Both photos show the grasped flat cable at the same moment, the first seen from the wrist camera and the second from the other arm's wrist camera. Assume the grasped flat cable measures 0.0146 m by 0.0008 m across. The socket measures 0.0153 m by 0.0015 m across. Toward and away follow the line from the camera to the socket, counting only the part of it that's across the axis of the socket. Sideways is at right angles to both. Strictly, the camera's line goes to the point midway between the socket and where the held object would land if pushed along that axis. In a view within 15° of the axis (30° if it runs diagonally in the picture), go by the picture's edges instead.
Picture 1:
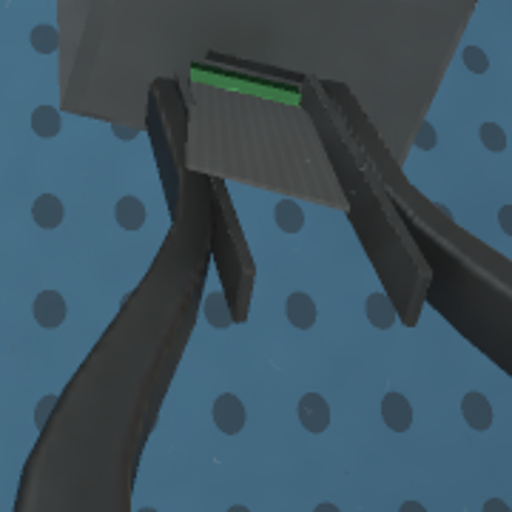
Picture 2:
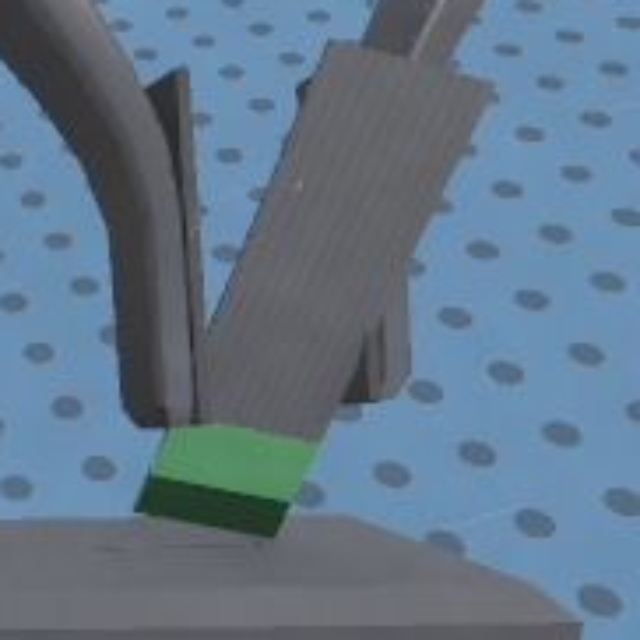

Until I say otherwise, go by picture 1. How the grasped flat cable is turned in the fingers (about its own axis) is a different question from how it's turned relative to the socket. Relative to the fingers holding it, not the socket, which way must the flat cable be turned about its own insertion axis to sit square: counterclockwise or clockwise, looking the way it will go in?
Counterclockwise
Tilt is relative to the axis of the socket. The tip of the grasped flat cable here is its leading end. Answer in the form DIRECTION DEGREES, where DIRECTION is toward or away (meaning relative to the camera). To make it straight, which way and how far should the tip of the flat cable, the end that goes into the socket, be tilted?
toward 20
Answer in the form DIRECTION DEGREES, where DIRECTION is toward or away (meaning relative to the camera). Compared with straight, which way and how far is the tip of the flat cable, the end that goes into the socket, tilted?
away 20
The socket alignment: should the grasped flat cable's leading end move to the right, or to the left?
right
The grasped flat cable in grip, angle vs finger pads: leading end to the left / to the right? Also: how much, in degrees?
15 deg right
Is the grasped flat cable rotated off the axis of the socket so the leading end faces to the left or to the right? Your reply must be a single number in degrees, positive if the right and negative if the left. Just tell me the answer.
+3
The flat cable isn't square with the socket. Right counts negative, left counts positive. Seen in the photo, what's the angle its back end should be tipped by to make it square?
-3°
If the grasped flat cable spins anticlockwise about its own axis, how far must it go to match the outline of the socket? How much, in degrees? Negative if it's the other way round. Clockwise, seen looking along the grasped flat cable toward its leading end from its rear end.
-6
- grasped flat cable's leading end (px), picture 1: [242, 76]
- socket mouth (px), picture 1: [259, 69]
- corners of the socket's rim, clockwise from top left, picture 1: [209, 51], [313, 77], [310, 86], [206, 60]
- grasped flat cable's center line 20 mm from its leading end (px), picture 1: [251, 118]
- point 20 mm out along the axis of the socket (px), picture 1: [301, 157]
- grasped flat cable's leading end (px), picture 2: [203, 524]
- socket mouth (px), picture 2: [177, 545]
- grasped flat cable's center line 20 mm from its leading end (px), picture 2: [294, 322]
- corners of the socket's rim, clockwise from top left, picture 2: [94, 545], [254, 542], [261, 546], [99, 548]
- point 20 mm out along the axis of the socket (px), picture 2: [190, 332]
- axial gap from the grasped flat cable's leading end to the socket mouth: 1.9 mm
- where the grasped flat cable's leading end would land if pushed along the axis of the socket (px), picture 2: [202, 543]
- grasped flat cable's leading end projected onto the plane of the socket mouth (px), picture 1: [240, 69]
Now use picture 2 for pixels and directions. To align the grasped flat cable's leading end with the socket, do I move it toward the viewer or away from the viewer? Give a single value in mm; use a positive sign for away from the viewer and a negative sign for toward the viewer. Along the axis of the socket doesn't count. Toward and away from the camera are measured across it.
-1.7
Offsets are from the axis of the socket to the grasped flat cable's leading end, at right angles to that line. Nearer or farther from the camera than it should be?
farther
